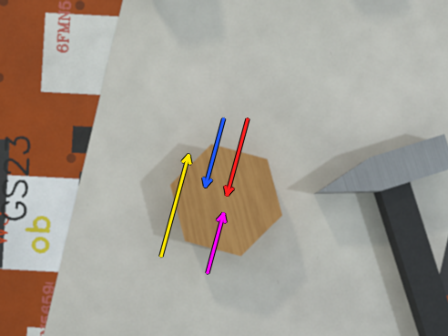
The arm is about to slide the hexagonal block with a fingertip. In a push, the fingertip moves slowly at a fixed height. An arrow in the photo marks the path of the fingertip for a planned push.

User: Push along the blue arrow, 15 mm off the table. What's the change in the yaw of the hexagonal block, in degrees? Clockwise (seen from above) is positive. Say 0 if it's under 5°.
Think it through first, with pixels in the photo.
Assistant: The push goes from (223, 119) to (205, 186).
In the photo, it goes mostly down.
The center of mass is at (226, 201).
The push's line passes left of the center of mass.
Pushing down, left of the center of mass, turns it counterclockwise.
Answer: -27
